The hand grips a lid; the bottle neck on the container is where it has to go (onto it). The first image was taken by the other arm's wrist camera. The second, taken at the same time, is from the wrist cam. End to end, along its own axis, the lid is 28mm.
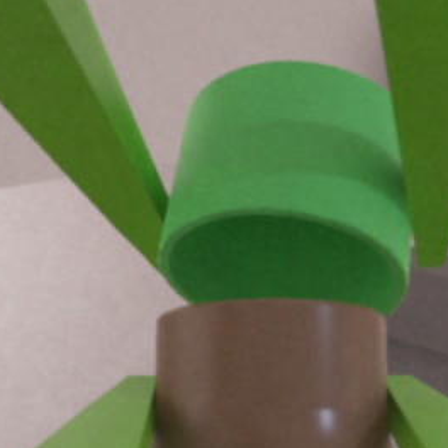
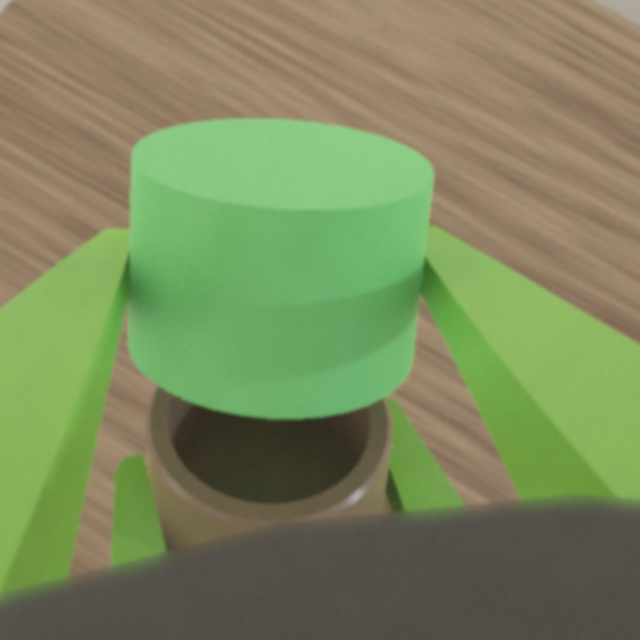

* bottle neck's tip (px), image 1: (269, 318)
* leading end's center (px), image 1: (280, 279)
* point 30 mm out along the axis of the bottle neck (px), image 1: (268, 132)
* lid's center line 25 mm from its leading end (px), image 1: (298, 155)
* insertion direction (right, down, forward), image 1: [0.00, 0.99, -0.13]
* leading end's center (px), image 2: (269, 343)
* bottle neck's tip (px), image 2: (269, 415)
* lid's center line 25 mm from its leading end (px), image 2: (281, 178)
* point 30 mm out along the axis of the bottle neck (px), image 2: (274, 260)
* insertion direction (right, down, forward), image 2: [-0.01, 0.80, 0.60]
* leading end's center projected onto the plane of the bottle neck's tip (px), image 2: (268, 378)
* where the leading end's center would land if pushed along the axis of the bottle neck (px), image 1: (281, 324)
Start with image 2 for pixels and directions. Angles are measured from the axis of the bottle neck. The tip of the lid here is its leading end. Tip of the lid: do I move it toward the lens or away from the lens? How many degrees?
Away from the lens, 20°
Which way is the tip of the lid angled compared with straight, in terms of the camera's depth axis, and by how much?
Toward the camera, 20°
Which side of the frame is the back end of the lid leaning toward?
Right
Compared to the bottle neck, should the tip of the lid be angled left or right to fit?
Right.
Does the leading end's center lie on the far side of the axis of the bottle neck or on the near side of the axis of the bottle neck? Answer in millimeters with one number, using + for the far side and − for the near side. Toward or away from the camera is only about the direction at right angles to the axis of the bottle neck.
6.8
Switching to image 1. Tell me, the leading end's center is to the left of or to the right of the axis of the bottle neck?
right
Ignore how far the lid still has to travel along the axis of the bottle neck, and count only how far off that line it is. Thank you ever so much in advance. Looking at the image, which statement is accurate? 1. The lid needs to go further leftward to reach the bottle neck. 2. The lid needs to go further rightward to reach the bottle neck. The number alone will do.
1
